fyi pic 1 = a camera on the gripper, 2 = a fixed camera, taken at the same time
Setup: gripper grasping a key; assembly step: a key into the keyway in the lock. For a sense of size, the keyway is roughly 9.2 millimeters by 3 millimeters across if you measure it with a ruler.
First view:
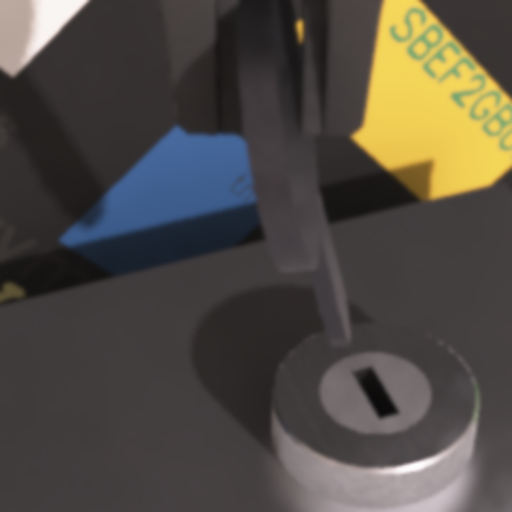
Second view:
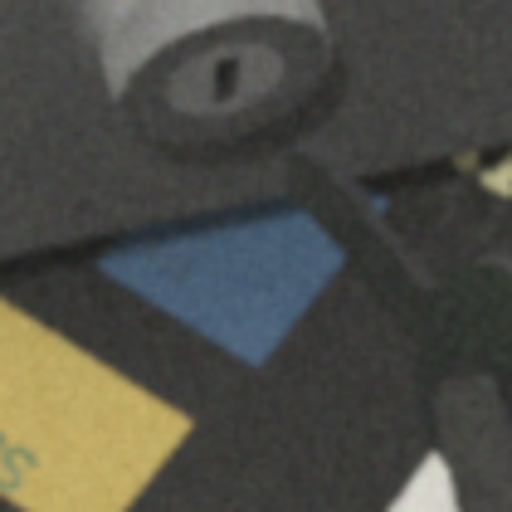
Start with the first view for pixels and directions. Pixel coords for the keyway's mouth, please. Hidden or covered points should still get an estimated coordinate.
[375, 392]
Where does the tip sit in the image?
[341, 337]
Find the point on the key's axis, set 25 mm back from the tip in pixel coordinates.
[311, 228]
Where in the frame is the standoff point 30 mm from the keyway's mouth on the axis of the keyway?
[387, 211]
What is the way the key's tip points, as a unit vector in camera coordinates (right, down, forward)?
[0.17, 0.44, 0.88]
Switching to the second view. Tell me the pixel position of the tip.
[294, 150]
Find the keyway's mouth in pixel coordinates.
[225, 79]
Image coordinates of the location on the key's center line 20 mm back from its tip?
[384, 253]
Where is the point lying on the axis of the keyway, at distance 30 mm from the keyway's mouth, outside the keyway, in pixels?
[295, 288]
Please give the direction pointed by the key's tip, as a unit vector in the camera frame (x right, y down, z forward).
[-0.55, -0.52, 0.65]
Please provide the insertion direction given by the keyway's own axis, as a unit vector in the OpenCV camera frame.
[-0.30, -0.76, 0.58]
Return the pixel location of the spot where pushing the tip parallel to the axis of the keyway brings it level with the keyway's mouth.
[267, 70]
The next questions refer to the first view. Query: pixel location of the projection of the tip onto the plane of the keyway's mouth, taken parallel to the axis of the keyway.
[338, 403]
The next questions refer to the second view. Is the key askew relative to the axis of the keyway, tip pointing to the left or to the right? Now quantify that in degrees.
17.6° left
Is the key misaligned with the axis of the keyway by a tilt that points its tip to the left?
Yes
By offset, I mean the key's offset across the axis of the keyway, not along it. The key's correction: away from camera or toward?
Toward the camera.
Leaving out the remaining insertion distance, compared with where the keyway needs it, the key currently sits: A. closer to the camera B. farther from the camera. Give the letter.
B
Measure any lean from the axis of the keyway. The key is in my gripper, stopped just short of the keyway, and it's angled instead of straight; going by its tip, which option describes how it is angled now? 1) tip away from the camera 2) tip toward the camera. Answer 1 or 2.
1
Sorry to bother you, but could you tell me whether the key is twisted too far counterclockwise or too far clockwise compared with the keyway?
Clockwise
